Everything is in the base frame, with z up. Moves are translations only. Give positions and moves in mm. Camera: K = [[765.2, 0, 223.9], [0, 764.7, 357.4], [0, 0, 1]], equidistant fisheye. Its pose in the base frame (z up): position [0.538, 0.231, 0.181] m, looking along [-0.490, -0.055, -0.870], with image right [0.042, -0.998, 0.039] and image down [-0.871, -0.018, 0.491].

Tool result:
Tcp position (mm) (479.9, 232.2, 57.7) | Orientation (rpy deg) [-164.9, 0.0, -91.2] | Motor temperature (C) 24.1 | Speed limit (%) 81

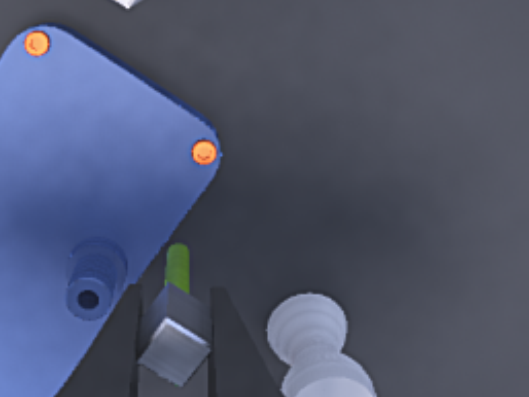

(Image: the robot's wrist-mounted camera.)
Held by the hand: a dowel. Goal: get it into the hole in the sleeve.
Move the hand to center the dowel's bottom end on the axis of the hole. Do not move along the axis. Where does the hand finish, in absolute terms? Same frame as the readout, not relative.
(467.7, 251.8, 57.7)
